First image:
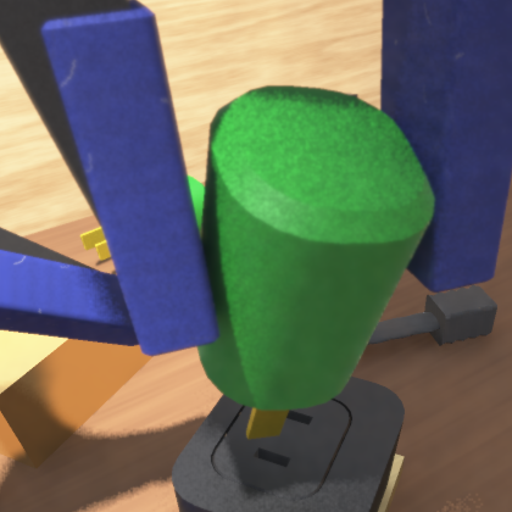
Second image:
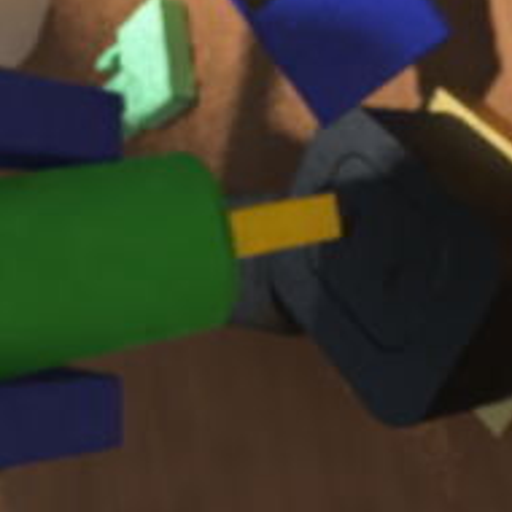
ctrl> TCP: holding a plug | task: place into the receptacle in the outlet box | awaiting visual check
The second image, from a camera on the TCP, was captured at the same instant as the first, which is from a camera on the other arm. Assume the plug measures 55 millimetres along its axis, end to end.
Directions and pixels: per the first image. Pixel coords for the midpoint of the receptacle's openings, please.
(284, 436)
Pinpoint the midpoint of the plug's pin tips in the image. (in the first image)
(255, 407)
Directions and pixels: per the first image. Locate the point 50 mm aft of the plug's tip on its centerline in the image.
(318, 180)
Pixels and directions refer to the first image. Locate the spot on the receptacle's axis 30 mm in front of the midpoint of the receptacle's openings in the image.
(285, 319)
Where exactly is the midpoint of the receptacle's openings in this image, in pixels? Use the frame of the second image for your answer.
(369, 251)
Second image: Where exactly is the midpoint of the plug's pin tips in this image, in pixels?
(318, 215)
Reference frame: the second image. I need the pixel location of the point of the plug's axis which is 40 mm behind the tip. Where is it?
(54, 266)
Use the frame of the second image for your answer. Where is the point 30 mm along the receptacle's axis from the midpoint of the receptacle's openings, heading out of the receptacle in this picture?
(210, 263)
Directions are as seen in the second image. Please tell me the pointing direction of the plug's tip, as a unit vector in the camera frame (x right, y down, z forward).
[0.90, -0.20, 0.39]
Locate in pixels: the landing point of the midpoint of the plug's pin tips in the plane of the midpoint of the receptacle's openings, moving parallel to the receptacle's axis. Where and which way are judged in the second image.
(367, 213)
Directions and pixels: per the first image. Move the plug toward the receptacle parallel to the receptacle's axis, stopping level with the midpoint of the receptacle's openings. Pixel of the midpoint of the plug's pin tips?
(256, 441)
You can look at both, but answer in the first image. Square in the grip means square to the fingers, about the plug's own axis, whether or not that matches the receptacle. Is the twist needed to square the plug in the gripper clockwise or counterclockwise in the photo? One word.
counterclockwise
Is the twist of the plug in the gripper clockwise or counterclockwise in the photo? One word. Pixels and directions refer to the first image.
clockwise
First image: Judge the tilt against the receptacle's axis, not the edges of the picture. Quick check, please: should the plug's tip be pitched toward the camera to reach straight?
Yes
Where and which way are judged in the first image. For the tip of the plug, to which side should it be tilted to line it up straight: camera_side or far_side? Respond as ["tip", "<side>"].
["tip", "camera_side"]
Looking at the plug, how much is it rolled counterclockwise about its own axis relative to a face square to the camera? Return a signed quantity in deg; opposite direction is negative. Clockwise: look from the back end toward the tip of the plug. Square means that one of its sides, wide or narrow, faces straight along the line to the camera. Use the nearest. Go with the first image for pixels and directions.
+26
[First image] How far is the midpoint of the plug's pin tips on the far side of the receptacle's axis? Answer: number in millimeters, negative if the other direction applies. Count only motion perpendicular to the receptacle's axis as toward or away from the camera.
-1.5
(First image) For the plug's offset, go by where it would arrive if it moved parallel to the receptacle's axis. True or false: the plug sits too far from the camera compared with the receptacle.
False
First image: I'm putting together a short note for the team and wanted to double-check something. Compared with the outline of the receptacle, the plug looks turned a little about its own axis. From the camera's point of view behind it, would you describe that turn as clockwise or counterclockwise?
Counterclockwise
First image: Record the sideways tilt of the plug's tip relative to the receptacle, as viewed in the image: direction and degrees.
Left, 11°
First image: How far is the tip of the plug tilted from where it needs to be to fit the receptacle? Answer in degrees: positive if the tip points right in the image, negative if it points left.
-11°
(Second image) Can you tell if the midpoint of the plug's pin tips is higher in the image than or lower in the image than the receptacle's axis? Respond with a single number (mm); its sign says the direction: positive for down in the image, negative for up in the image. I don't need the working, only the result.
-6.0
